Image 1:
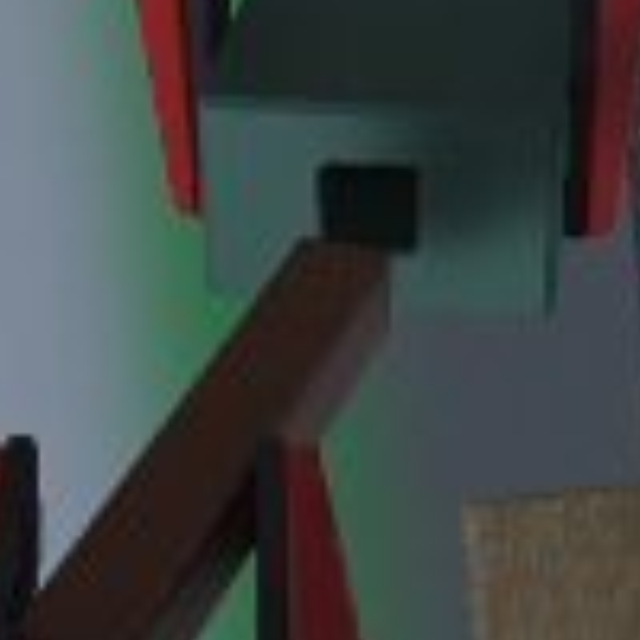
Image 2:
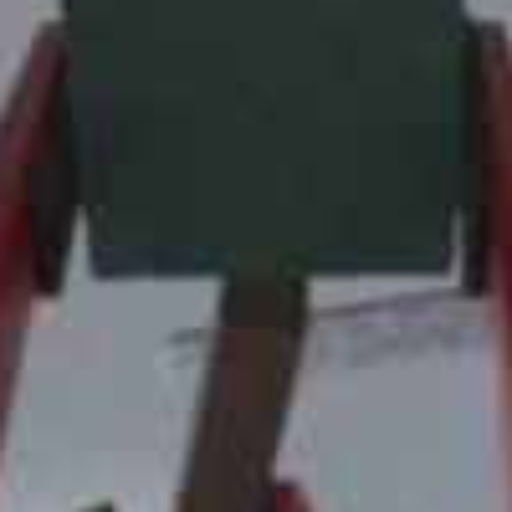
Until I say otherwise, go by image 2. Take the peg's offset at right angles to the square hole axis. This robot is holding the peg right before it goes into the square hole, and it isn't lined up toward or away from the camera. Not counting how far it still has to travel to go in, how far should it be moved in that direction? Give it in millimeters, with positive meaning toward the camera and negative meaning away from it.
+1.3 mm
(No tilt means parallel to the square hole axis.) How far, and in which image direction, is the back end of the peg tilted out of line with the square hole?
11° to the left
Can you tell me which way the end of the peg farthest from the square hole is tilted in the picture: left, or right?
Left
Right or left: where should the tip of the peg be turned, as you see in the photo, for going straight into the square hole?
left
